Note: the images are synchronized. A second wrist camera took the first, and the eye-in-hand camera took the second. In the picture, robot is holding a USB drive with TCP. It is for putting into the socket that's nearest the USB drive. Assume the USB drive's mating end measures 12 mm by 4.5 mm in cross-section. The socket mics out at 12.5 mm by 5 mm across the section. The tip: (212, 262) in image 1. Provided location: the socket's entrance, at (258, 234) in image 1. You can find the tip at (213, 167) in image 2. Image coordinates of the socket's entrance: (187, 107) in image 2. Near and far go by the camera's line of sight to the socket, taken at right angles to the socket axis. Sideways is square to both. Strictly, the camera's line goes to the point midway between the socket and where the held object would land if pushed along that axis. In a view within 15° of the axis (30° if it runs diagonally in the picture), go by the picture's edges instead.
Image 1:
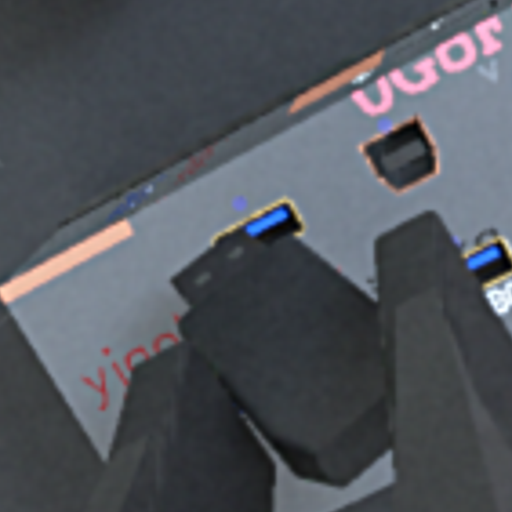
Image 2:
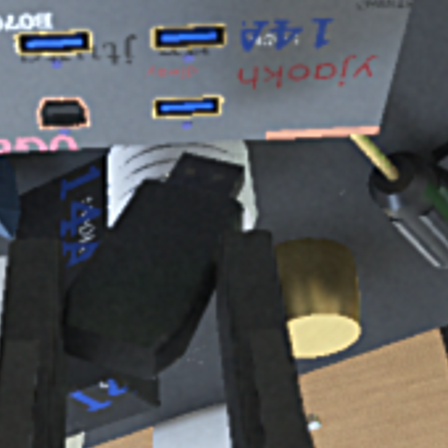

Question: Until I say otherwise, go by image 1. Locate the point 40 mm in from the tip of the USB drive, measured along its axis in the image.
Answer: (345, 393)

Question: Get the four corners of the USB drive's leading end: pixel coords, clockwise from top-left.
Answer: (168, 279), (239, 223), (256, 247), (185, 302)

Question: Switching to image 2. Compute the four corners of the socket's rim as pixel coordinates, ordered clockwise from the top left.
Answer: (154, 100), (220, 97), (219, 113), (154, 116)

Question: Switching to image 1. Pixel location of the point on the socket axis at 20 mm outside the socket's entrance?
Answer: (236, 279)

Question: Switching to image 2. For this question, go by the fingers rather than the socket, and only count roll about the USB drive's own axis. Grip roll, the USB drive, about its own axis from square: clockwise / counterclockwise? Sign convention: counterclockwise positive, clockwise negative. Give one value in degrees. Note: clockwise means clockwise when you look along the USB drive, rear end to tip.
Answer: -2

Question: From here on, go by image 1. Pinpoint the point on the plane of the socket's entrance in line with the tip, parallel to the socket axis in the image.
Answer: (228, 234)

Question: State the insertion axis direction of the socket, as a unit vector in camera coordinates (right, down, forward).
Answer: [0.09, -0.19, 0.98]

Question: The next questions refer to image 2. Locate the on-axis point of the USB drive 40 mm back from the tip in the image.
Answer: (129, 313)

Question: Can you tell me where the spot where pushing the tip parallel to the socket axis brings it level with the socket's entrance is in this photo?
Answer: (206, 112)

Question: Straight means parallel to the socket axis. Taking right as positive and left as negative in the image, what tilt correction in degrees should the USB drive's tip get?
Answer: -22°

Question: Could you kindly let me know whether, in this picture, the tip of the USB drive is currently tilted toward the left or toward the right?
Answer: The tip is tilted toward the right.

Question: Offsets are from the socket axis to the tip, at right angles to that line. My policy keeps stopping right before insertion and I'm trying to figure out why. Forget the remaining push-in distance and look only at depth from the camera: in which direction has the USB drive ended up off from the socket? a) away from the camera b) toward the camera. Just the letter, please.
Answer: a

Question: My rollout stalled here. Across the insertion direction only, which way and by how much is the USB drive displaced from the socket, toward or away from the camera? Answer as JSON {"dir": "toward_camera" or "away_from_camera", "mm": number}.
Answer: {"dir": "away_from_camera", "mm": 2.4}

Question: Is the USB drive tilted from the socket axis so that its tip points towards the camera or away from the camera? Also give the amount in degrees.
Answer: Away, 22°

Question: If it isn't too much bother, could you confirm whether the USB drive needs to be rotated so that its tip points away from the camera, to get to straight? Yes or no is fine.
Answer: No

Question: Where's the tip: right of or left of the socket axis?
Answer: Right

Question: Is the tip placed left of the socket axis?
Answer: No

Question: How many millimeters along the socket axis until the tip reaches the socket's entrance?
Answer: 13.0 mm

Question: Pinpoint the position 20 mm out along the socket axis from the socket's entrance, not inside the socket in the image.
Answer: (196, 194)

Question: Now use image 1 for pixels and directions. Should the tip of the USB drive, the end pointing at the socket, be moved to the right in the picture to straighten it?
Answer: Yes

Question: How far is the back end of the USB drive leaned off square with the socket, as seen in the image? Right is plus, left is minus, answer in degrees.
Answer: 29°

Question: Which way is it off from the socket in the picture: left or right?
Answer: Left
